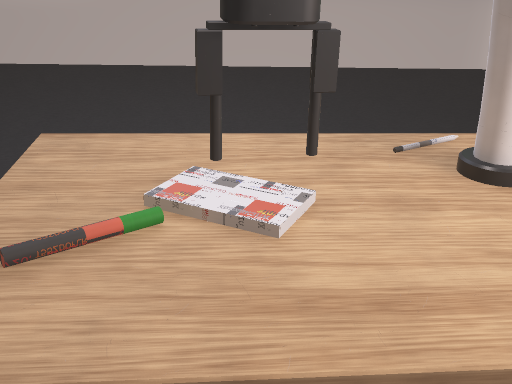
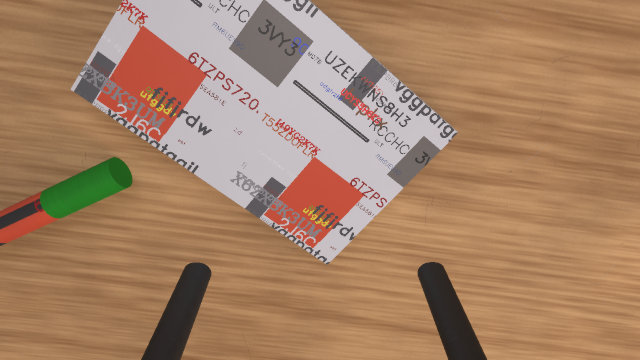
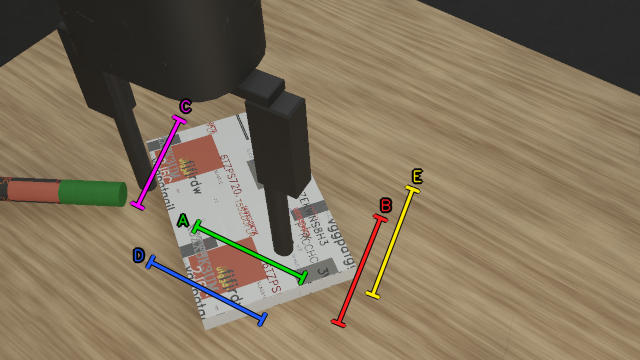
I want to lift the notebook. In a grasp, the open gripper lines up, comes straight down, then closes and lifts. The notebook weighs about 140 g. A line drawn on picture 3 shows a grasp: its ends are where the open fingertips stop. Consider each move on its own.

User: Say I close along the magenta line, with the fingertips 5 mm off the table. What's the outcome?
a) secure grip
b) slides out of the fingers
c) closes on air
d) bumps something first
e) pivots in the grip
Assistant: b

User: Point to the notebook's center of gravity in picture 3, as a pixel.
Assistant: (244, 205)

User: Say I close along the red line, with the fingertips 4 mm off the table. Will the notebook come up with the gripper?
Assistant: No
